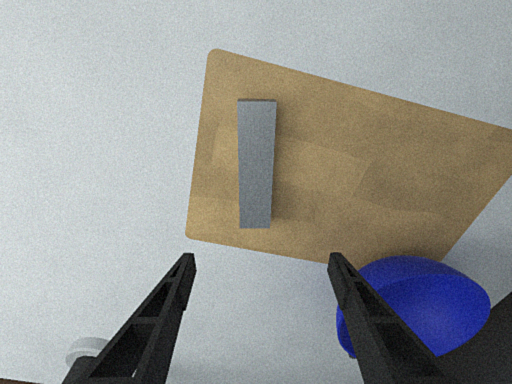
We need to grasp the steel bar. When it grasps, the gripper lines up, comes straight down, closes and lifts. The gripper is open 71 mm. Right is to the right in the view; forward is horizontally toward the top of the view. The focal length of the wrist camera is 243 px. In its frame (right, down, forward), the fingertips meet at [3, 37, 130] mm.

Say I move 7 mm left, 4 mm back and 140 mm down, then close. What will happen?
It's held firmly, and lifts cleanly.
